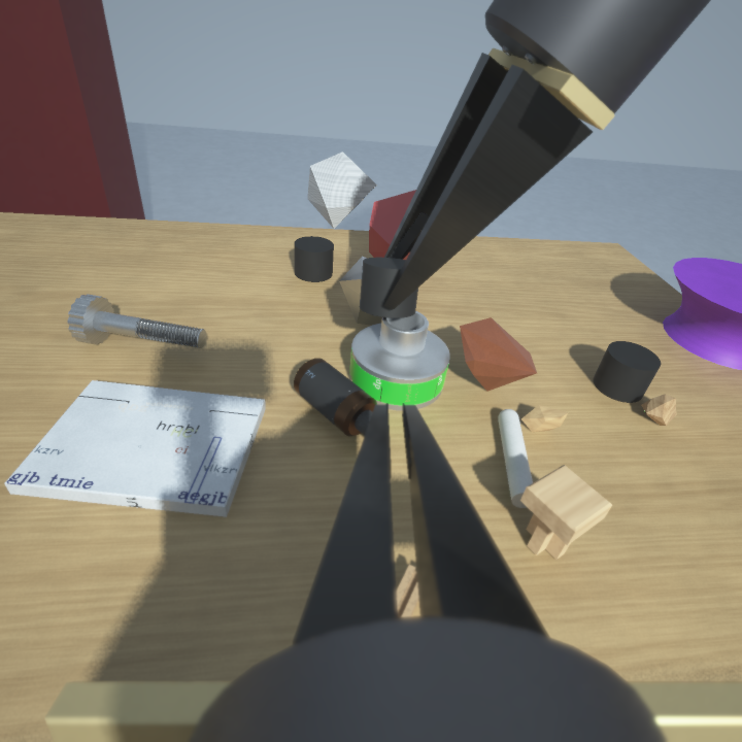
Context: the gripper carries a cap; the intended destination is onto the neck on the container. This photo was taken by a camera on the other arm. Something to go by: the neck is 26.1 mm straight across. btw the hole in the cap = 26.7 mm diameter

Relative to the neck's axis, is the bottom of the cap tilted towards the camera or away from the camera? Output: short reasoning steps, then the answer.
Bottom at (387, 309)
20 mm back along its center line: (391, 273)
If it were straight, that would be at (391, 276)
The difference has a component of 4.1 px away from the camera
At about 0.85 px/mm, that's 4.1 / 0.85 = 4.8 mm
Its upper end leans asin(4.8 / 20) = 14° that way, so its bottom points towards the camera
Answer: Towards
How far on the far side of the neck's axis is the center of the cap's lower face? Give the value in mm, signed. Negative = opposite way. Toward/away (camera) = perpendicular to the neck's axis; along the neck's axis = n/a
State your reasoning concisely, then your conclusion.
Bottom at (387, 309), neck at (405, 319)
Gap along the axis ≈ 5.6 mm
Pushed straight on, it lands at (386, 318)
Its miss has a component of 1.5 px towards the camera
Scale that way ≈ 0.93 px/mm
Offset = 1.5 / 0.93 = 1.6 mm
Answer: -1.6
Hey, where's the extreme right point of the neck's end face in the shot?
(427, 322)
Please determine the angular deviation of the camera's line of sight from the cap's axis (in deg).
74 degrees
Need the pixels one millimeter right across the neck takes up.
1.8
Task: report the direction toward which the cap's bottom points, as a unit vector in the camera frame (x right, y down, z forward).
[-0.09, 0.91, 0.39]
